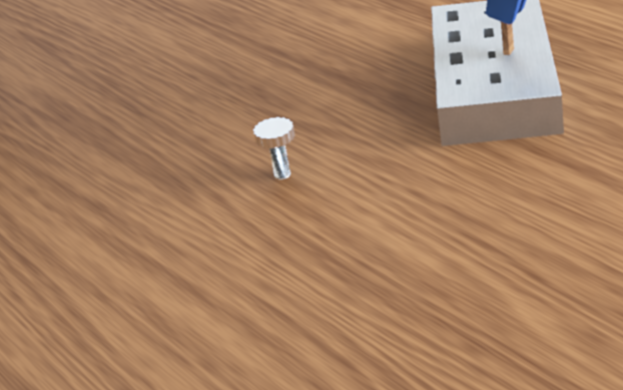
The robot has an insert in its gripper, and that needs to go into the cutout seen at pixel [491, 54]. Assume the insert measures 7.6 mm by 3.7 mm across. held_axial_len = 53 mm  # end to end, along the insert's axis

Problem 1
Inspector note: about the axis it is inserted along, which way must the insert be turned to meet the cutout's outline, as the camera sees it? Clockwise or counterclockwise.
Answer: counterclockwise
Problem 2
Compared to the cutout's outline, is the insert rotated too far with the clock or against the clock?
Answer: with
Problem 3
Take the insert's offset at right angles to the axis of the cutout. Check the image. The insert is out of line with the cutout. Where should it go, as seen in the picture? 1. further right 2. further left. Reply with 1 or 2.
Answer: 2
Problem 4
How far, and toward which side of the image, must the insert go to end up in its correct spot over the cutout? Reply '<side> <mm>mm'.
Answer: left 9mm
